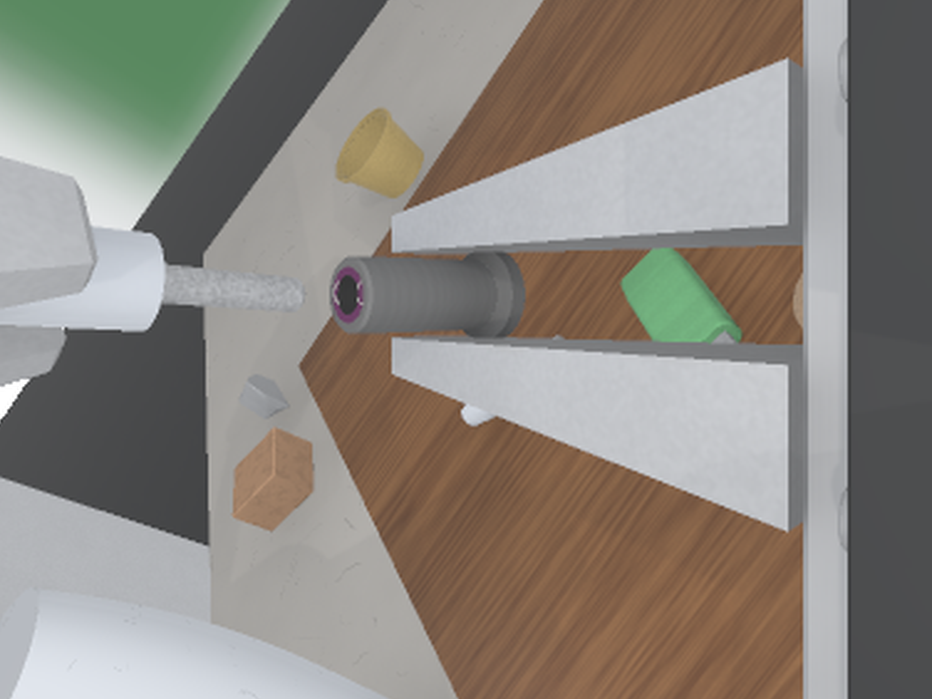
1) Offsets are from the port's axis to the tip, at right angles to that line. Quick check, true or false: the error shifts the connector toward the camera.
False
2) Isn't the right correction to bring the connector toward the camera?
Yes
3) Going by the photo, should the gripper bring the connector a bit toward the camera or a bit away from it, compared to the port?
A bit toward the camera, 3.4 mm.
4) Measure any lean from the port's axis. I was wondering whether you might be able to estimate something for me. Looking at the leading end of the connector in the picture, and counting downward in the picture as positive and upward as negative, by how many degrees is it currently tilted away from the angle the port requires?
+4°
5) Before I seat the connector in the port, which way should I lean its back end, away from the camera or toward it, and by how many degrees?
Away from the camera, by 2 degrees.
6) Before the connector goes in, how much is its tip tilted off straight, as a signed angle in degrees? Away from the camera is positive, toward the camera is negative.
+2°
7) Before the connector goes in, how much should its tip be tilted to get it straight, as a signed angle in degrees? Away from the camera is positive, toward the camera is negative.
-2°
